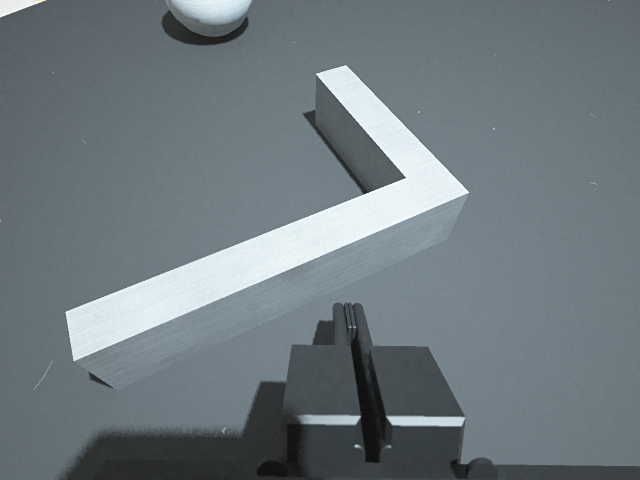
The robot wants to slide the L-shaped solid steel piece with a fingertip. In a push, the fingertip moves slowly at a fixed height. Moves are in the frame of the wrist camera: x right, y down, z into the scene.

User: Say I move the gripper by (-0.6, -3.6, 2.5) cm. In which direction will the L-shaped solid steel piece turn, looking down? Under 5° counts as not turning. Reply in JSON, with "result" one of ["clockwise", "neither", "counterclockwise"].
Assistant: {"result": "neither"}

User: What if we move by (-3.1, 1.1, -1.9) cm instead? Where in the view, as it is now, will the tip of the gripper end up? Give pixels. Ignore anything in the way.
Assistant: (248, 384)

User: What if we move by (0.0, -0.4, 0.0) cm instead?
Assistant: (346, 322)
